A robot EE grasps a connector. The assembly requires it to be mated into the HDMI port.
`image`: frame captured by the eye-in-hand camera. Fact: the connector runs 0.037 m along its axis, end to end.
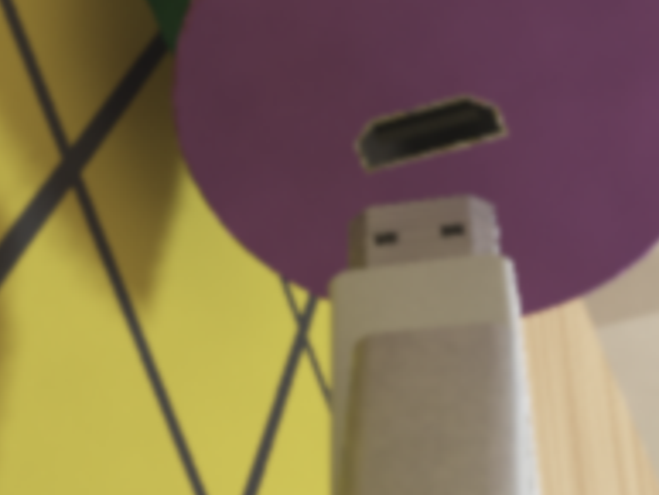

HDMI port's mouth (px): (427, 130)
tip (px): (420, 214)
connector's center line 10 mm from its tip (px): (425, 300)
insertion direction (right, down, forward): [0.03, -0.42, 0.91]
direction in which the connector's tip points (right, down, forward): [-0.05, -0.59, 0.81]
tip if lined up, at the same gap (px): (424, 204)
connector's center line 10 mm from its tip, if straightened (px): (417, 284)
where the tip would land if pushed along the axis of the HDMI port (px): (423, 140)
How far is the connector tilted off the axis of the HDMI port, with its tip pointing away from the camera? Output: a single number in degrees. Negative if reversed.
-11
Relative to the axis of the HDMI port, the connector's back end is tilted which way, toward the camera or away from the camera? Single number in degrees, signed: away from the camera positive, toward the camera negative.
11
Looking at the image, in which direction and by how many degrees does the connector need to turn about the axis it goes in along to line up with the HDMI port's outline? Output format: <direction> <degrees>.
counterclockwise 11
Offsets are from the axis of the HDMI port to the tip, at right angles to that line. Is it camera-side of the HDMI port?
No.
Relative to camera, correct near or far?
Near
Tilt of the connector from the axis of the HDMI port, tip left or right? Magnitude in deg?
left, 4 degrees
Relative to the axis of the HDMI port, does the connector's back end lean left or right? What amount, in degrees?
right, 4 degrees
